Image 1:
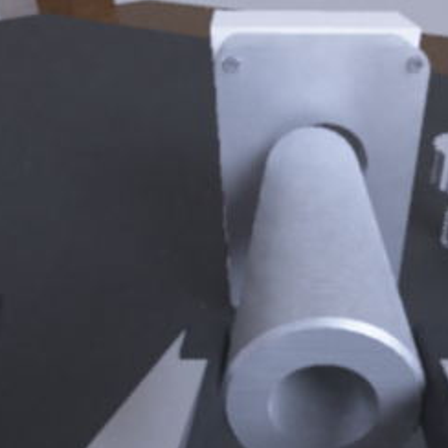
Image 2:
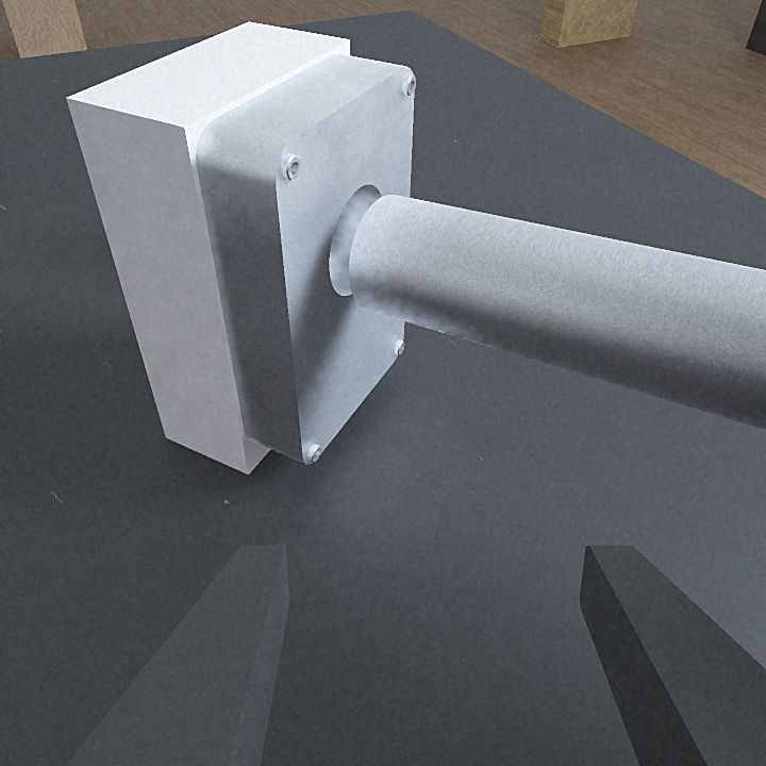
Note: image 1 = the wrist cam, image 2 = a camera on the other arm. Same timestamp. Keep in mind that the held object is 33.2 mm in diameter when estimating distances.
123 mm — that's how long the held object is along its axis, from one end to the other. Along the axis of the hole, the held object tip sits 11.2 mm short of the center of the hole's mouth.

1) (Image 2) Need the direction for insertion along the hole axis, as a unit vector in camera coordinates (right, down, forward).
[-0.89, -0.32, 0.34]
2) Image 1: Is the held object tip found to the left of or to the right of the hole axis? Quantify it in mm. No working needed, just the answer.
4.7 mm left
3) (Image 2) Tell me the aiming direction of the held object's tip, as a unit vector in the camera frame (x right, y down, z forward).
[-0.83, -0.30, 0.46]
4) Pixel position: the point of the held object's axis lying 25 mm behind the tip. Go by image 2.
(460, 273)
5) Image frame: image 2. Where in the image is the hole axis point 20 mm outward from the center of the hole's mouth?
(418, 258)
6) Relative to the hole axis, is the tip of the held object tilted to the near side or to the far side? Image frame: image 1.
far side
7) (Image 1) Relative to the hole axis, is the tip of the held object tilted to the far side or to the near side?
far side
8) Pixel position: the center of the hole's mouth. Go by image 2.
(358, 241)
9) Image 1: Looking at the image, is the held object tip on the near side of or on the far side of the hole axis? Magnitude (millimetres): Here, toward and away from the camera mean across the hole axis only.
3.7 mm to the near side
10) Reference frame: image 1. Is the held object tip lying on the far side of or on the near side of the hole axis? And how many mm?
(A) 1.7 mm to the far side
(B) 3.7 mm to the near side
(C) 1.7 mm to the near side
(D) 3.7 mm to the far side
B
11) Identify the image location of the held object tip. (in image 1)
(312, 174)
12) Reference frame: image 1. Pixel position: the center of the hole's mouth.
(323, 167)
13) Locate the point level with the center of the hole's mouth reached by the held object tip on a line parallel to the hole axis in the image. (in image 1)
(308, 162)
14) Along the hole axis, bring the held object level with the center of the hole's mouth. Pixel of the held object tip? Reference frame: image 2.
(348, 243)
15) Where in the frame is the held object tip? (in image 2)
(382, 253)
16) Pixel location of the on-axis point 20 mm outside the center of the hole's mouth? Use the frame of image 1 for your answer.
(330, 190)
